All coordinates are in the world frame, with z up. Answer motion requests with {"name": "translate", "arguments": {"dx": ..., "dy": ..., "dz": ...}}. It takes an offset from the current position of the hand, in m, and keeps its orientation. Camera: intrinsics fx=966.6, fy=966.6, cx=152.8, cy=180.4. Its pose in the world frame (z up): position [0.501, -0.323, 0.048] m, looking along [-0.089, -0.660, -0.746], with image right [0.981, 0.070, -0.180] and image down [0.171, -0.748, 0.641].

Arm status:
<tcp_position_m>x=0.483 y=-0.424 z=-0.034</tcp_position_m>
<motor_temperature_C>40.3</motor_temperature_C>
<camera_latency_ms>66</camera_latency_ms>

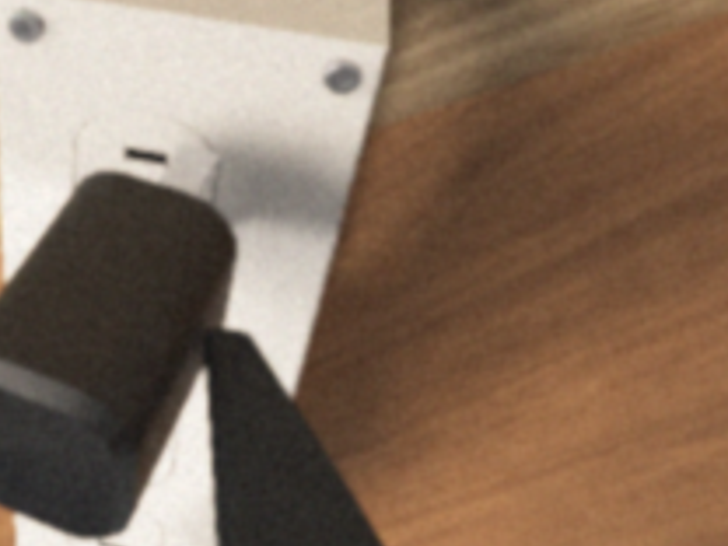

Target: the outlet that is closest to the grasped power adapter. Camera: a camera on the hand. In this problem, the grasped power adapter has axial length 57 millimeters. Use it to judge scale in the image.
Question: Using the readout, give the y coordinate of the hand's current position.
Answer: -0.424
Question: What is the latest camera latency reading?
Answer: 66 ms
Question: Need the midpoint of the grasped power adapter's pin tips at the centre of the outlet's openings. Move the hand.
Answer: {"name": "translate", "arguments": {"dx": -0.009, "dy": -0.006, "dz": -0.004}}
